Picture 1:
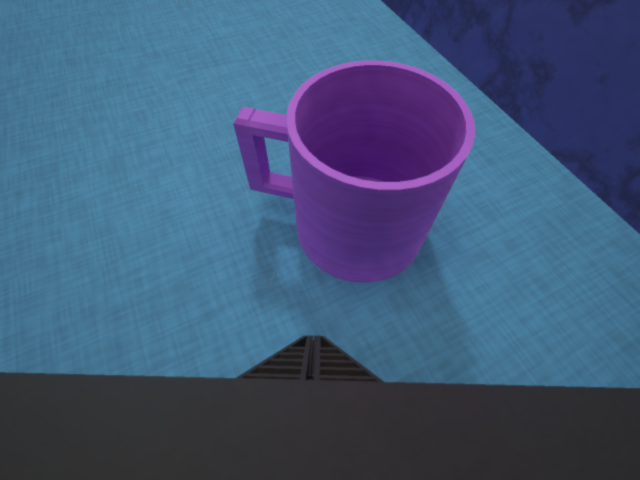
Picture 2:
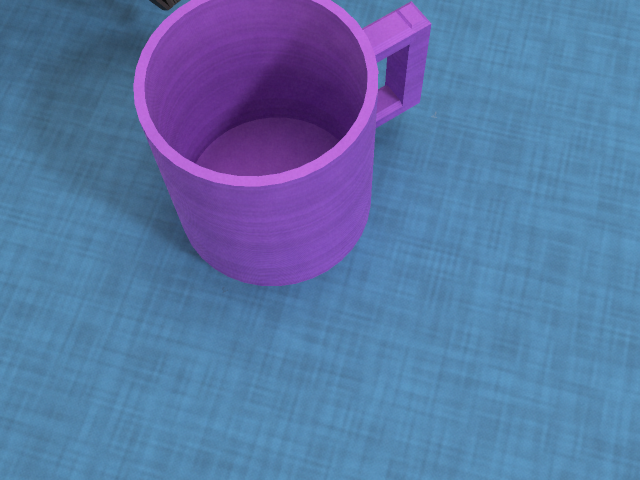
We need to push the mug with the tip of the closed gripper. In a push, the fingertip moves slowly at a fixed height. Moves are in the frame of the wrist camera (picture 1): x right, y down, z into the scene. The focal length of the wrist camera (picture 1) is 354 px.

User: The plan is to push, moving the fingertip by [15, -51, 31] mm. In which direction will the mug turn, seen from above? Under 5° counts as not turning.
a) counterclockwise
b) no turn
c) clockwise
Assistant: b

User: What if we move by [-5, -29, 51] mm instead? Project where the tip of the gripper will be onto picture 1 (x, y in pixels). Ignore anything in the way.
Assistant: [306, 265]
